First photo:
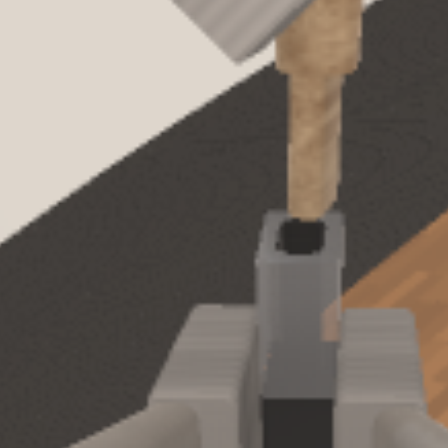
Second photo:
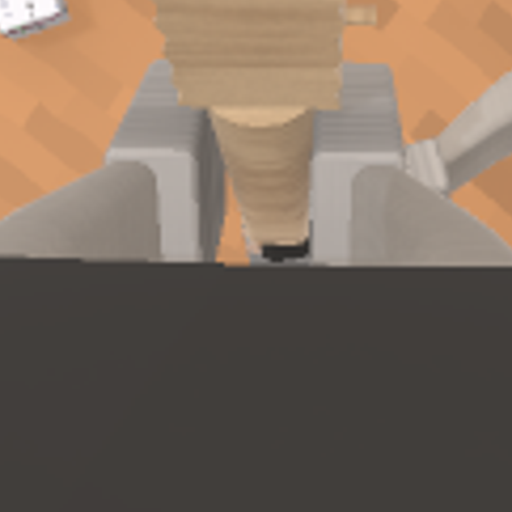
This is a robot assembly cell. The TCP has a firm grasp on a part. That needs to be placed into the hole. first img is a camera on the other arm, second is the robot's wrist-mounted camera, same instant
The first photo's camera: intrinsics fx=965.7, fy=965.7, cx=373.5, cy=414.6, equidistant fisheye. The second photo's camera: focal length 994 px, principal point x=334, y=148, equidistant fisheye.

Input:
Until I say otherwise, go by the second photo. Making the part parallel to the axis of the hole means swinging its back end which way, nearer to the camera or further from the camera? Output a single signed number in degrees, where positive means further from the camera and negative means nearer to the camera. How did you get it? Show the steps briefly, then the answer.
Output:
Leading end at x=277, y=231
50 mm back along its center line: x=258, y=61
If it were straight, that would be at x=258, y=73
The difference has a component of 12.0 px further from the camera
At about 9.65 px/mm, that's 12.0 / 9.65 = 1.2 mm
Its back end leans asin(1.2 / 50) = 1° that way, so its leading end points nearer to the camera
Answer: -1

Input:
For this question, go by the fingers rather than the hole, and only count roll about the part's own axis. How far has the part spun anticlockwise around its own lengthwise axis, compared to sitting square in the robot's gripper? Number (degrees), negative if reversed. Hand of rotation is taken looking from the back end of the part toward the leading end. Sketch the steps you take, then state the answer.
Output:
Across its leading end, its midline runs from x=246, y=230 to x=307, y=231
Square in the fingers, that would run from x=246, y=230 to x=307, y=231
So it's rolled about 0°
Answer: 0

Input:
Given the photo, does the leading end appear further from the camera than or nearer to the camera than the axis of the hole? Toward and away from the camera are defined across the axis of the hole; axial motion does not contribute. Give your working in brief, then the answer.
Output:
The second photo: leading end at x=277, y=231, hole at x=295, y=241
The first photo: leading end at x=313, y=204, hole at x=301, y=235
Let g be the gap along the axis, d the offset away from the second photo's camera, and s the offset to the right in the second photo
s ≈ -2.4 mm
In the second photo it looks 1.5 mm out along the axis: 0.28 g + 0.96 d + 0.03 s = 1.5
In the first photo it looks 3.4 mm out along the axis: 0.91 g - 0.08 d - 0.4 s = 3.4
Solving: g = 2.8 mm, d = 0.8 mm
Answer: further

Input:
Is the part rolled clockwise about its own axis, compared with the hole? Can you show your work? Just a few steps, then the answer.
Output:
Across its leading end, its midline runs from x=246, y=230 to x=307, y=231
Matched to the hole, that would run from x=247, y=237 to x=306, y=224
So it's rolled about 14° clockwise
Answer: yes
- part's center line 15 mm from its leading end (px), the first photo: x=316, y=75
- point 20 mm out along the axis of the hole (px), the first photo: x=301, y=60
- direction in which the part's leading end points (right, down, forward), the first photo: [-0.05, 0.82, 0.57]
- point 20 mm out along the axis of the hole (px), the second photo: x=292, y=195
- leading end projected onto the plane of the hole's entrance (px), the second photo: x=277, y=236
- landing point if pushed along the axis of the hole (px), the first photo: x=313, y=227

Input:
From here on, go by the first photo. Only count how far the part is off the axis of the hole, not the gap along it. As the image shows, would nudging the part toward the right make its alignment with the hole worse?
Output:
Yes

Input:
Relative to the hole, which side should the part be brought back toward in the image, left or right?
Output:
Left
